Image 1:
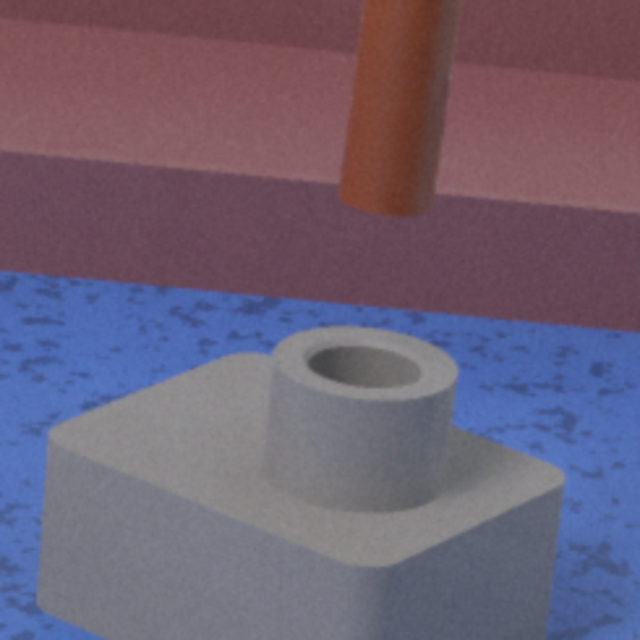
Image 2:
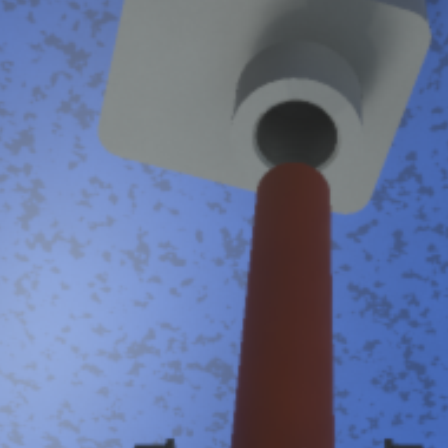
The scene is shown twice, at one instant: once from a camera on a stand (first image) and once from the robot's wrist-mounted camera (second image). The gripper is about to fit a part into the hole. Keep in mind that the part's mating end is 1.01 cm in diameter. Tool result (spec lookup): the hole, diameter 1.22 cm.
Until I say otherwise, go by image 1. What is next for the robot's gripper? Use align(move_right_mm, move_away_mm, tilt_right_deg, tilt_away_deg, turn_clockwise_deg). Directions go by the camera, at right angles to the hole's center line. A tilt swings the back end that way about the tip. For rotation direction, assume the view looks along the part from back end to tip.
align(-0.4, -1.1, -2, -4, 0)
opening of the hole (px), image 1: [365, 363]
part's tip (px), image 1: [385, 201]
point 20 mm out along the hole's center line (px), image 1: [383, 185]
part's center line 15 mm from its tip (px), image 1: [404, 62]
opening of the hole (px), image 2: [296, 138]
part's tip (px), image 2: [293, 195]
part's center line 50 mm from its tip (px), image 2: [283, 432]
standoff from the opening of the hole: 17.9 mm
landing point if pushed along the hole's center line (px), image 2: [296, 131]
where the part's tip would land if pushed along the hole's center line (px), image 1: [369, 359]
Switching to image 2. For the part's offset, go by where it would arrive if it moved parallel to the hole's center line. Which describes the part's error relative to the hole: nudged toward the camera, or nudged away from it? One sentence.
It's nudged toward the camera.
